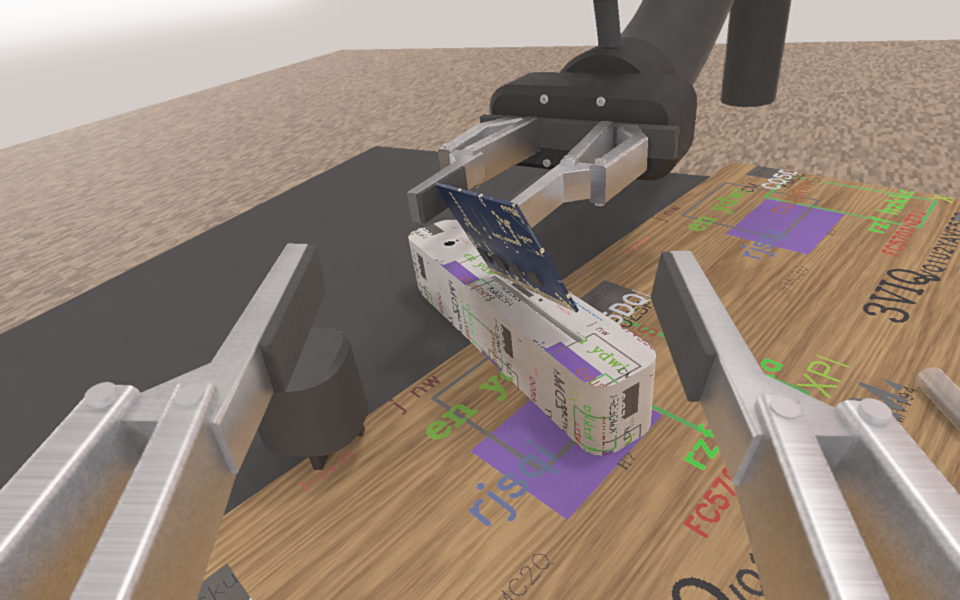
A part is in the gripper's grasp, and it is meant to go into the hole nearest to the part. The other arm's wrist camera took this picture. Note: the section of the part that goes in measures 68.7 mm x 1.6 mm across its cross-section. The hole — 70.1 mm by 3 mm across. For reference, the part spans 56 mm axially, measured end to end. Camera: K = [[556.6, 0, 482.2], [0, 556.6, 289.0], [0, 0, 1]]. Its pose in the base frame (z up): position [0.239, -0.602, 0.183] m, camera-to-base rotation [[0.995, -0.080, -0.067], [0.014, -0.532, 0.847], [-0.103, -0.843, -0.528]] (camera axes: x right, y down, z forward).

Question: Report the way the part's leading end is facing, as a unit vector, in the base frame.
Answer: [0.39, 0.08, -0.92]
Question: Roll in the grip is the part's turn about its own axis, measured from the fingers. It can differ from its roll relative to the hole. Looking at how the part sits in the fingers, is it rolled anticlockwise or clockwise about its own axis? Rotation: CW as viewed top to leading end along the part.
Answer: Clockwise
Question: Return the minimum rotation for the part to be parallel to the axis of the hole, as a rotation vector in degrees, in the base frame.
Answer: [-4, 23, 0]
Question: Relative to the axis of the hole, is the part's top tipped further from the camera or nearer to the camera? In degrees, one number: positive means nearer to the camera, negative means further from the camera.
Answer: 5
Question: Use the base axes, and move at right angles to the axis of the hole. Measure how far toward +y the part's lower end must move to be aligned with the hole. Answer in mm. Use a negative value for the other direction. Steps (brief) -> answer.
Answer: Move to the right ≈ 0.2 mm, along [1.00, -0.02, 0.00]
Move further from the camera ≈ -0.6 mm, along [0.02, 1.00, 0.00]
y: 0.2 × -0.02 + -0.6 × 1.0 = -0.6 mm
So: -0.6
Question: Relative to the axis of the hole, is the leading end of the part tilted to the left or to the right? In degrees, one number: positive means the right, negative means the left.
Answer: 23
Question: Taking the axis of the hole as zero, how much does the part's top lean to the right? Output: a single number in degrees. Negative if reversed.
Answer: -23
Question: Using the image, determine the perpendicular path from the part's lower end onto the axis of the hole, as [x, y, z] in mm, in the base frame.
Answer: [0.2, -0.6, 0.0]
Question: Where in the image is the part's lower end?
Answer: (530, 289)
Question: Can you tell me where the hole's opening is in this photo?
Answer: (532, 304)
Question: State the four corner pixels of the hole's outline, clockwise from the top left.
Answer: (489, 275), (494, 273), (583, 338), (577, 341)
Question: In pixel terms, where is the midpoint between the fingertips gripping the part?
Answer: (459, 215)
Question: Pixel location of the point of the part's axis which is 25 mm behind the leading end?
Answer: (505, 248)
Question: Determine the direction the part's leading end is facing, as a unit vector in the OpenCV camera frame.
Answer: [0.49, 0.70, 0.52]
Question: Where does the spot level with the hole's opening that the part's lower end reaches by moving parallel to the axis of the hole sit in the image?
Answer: (531, 303)
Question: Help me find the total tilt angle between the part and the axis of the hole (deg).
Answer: 24
